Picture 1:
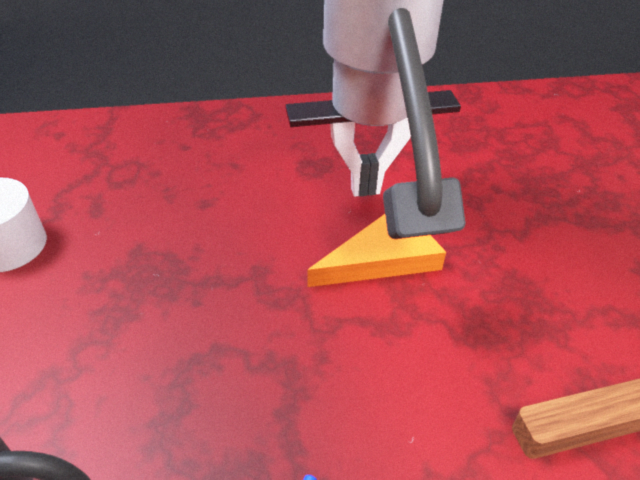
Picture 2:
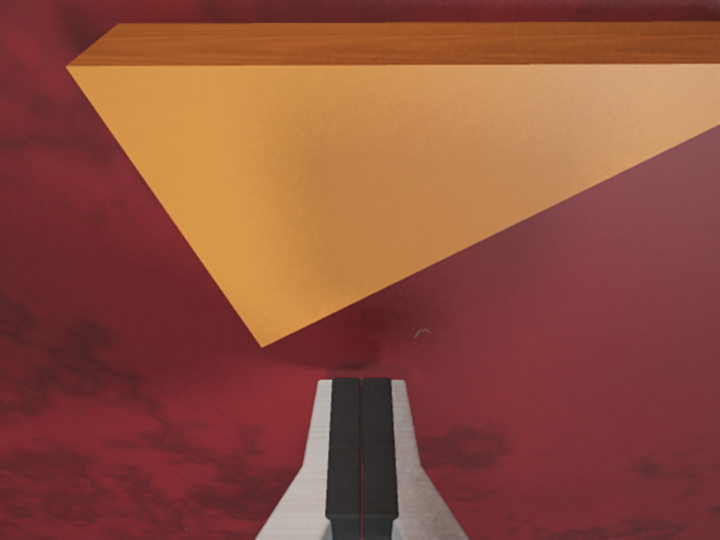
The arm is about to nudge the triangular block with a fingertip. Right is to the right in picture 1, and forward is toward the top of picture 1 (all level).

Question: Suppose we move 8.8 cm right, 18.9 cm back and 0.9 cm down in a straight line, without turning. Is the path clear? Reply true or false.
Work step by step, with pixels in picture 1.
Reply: Path of the gripper's tip: (365, 191) to (529, 409)
Height above the table: 1.0 cm to 0.1 cm
After 2.5 cm, a finger hits the triangular block at (398, 204).
Answer: false
